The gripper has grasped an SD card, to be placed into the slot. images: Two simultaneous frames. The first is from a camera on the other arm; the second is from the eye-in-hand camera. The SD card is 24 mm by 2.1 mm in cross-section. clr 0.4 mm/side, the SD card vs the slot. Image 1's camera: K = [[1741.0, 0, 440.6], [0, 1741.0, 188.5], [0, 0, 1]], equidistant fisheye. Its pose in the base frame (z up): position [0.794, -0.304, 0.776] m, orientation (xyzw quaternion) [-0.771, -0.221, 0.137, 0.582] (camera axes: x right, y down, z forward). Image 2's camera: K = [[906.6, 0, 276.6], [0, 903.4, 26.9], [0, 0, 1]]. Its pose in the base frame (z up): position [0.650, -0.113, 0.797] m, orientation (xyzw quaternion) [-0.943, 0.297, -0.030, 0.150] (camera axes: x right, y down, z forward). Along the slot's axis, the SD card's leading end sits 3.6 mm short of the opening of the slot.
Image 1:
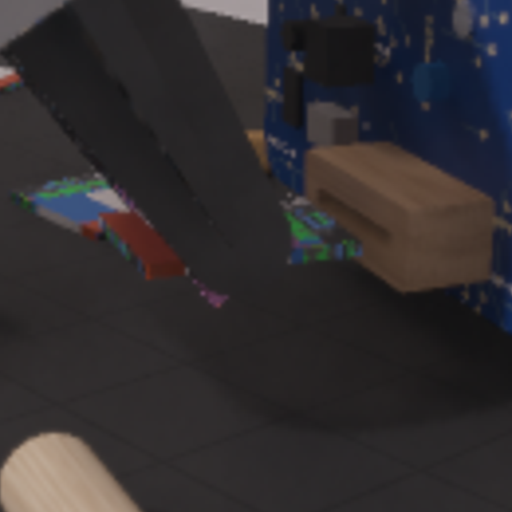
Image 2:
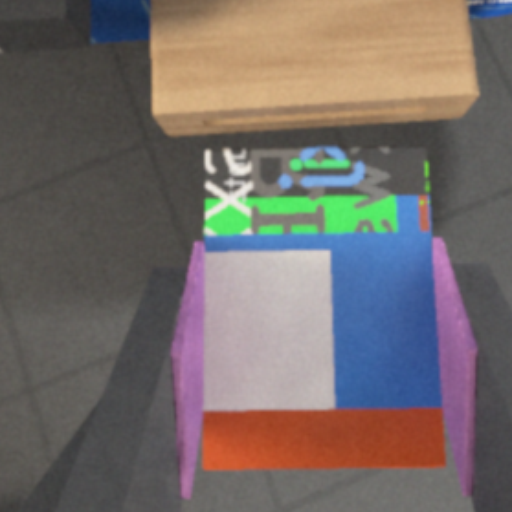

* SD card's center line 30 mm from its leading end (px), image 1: (134, 243)
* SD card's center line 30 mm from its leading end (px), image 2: (323, 445)
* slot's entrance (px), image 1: (353, 217)
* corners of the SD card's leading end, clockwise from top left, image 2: (205, 149), (425, 145), (423, 148), (207, 152)

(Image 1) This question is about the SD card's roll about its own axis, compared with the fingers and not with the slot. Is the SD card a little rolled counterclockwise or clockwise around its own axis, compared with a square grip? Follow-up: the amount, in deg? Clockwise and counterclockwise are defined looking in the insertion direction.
0°
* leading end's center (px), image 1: (330, 223)
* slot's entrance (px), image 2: (315, 116)
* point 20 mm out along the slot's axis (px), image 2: (328, 304)
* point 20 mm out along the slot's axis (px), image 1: (227, 232)
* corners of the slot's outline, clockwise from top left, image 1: (318, 185), (391, 232), (390, 252), (317, 203)
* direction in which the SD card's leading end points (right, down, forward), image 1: [0.90, -0.09, 0.43]
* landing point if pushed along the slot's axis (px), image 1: (352, 221)
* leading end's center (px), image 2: (315, 149)
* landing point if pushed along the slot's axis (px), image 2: (313, 117)

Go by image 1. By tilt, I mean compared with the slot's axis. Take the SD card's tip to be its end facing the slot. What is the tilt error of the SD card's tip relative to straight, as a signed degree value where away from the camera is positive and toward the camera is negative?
-2°

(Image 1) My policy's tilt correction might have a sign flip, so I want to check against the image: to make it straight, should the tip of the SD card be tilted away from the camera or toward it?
The tip should be tilted away from the camera.

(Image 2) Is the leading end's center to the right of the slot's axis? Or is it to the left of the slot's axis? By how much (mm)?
left, 0.2 mm
